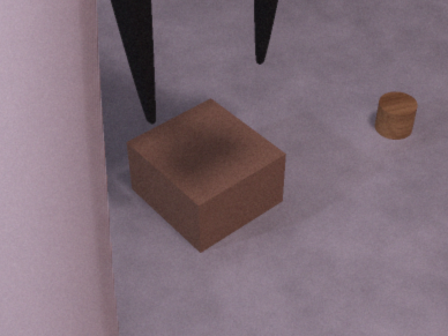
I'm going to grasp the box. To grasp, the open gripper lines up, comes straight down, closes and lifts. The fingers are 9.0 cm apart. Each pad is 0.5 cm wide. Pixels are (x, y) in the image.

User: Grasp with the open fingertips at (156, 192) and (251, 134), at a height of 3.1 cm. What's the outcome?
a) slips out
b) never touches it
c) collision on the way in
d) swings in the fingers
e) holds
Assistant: e
